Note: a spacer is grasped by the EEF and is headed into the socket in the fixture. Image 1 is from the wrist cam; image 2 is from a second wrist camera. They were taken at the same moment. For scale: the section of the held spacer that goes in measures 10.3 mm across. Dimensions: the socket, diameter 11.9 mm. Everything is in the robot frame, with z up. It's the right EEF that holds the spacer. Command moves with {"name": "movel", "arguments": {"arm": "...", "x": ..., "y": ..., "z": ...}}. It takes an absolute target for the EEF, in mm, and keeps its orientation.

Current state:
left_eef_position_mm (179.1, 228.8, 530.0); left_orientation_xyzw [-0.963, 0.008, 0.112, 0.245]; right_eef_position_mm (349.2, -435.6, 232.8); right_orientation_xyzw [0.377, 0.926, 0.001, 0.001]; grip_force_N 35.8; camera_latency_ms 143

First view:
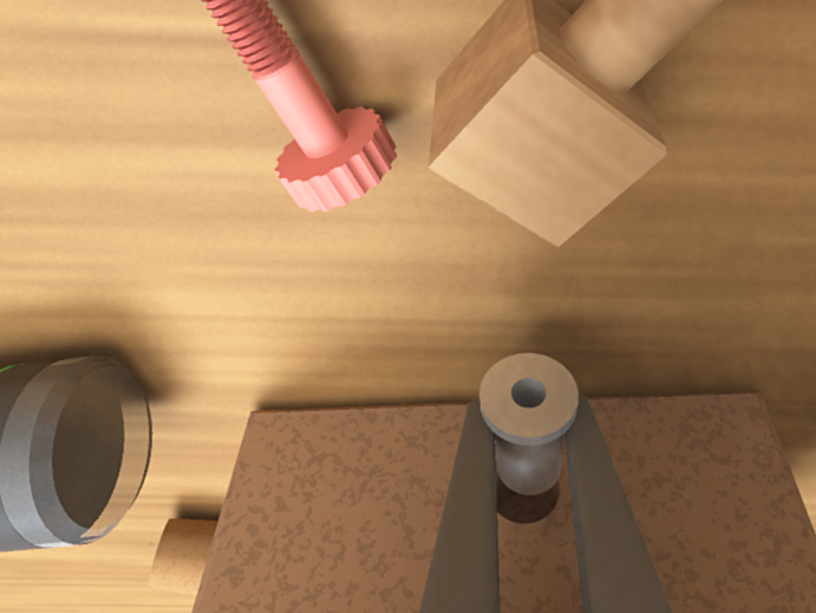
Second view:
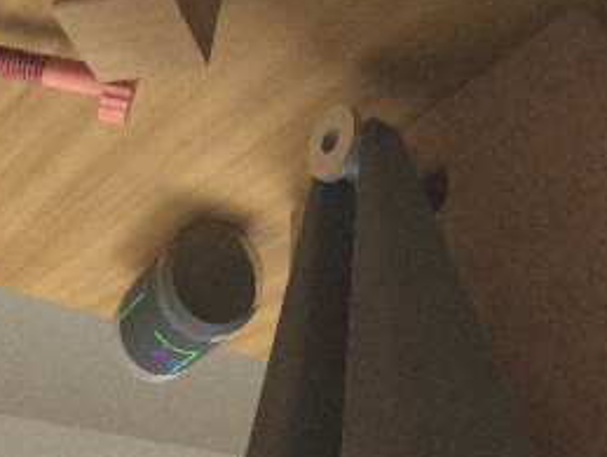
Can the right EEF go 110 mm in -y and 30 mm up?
{"name": "movel", "arguments": {"arm": "right", "x": 349.2, "y": -545.6, "z": 262.8}}
